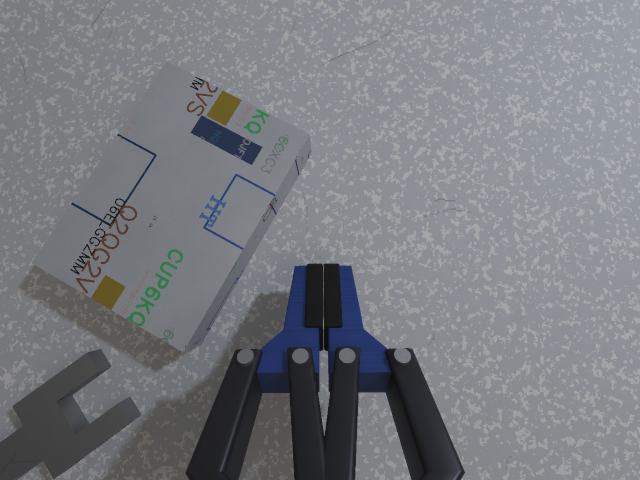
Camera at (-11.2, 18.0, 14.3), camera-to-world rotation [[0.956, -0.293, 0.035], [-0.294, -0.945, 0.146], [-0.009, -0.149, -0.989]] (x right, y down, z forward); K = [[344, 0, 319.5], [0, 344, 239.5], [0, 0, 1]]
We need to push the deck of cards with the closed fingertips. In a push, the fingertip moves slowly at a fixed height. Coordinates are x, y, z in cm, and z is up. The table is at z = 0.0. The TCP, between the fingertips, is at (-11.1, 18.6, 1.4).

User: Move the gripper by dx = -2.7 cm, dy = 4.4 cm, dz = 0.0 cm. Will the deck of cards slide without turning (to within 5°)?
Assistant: No.
